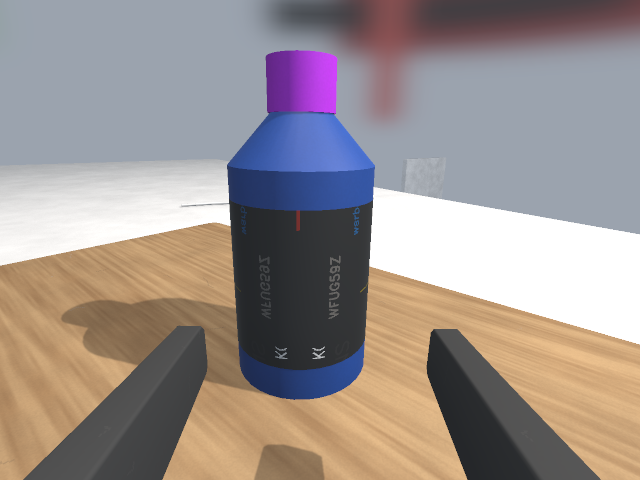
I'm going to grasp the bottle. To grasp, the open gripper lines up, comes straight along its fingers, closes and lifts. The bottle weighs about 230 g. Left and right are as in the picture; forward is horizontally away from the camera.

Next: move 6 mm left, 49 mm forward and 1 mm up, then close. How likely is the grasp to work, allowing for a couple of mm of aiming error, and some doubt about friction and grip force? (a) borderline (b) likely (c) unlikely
a
